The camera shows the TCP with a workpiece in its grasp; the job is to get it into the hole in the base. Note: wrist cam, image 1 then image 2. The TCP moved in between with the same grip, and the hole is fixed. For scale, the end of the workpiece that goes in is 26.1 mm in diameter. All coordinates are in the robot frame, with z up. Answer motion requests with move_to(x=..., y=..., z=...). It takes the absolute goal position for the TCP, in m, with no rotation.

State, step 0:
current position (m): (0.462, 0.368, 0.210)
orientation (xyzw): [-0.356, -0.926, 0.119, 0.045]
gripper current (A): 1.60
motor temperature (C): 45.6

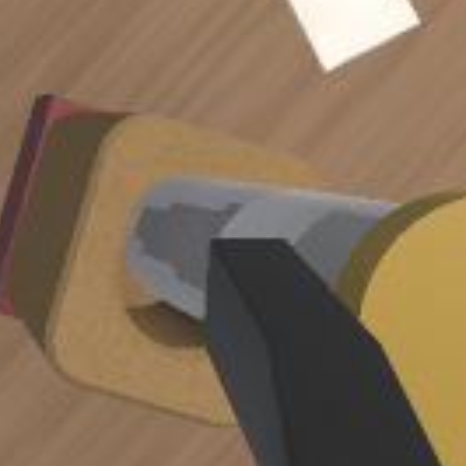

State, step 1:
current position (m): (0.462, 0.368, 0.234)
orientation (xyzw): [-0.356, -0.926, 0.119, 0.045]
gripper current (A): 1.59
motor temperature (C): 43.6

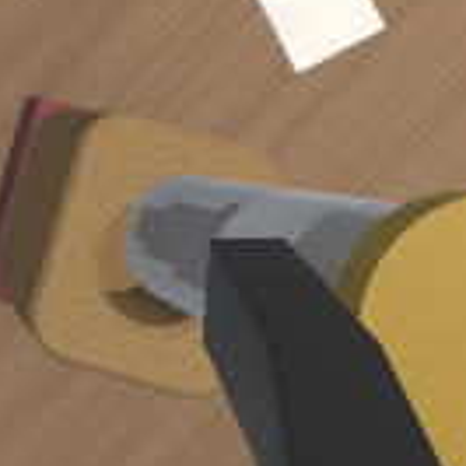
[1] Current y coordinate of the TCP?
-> 0.368
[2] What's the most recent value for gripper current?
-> 1.59 A
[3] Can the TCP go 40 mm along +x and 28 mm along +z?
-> move_to(x=0.502, y=0.368, z=0.262)
